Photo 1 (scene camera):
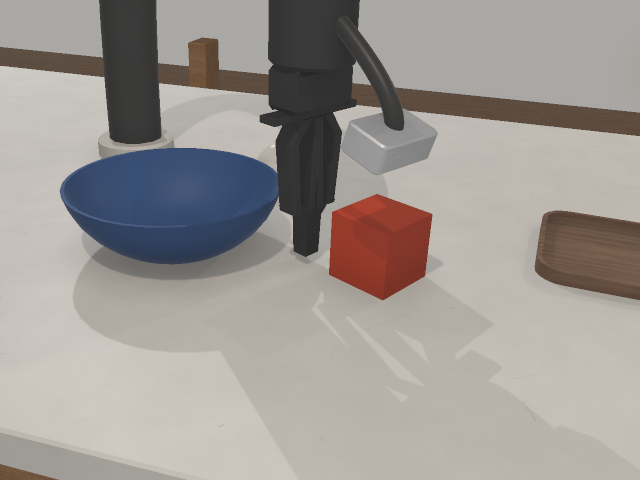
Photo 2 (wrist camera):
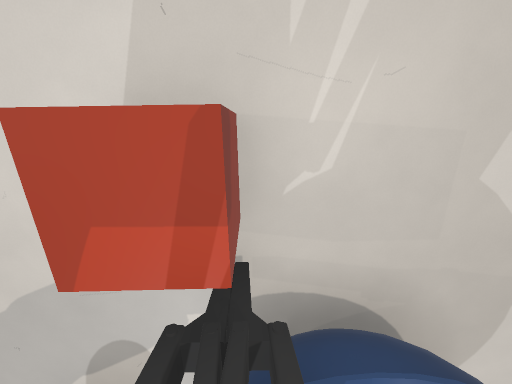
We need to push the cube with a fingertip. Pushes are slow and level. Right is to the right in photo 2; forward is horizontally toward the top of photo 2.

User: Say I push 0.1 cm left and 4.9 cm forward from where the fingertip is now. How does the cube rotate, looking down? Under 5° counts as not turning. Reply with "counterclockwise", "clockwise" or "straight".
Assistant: counterclockwise
